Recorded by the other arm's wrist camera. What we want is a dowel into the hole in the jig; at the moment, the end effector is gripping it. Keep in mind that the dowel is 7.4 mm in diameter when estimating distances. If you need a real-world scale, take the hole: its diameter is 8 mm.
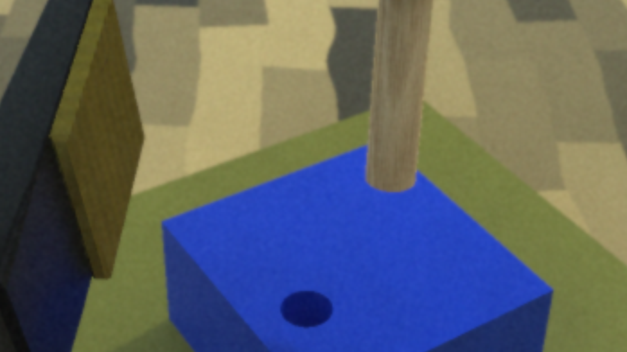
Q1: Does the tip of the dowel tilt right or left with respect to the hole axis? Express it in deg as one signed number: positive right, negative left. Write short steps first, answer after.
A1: Tip at (390, 178)
20 mm back along its center line: (401, 55)
If it were straight, that would be at (397, 63)
The difference has a component of 3.5 px right
At about 7.27 px/mm, that's 3.5 / 7.27 = 0.5 mm
Its back end leans asin(0.5 / 20) = 1° that way, so its tip points left
Answer: -1
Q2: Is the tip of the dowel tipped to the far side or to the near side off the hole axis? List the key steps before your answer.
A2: If it were straight, the dowel would be seen about 52° from end-on
It's seen about 59° from end-on
Its back end leans 59 - 52 = 7° to the far side, so its tip points to the near side
Answer: Near side
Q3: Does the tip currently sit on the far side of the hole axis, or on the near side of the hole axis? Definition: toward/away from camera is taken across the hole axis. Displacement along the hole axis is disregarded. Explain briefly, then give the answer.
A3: Tip at (390, 178), hole at (306, 308)
Gap along the axis ≈ 21.1 mm
Pushed straight in, it lands at (383, 285)
Its miss has a component of 26.3 px to the far side
Scale that way ≈ 4.48 px/mm
Offset = 26.3 / 4.48 = 5.9 mm
Answer: Far side
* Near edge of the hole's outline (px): (305, 327)
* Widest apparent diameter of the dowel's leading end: 50 px
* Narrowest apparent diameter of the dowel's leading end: 26 px
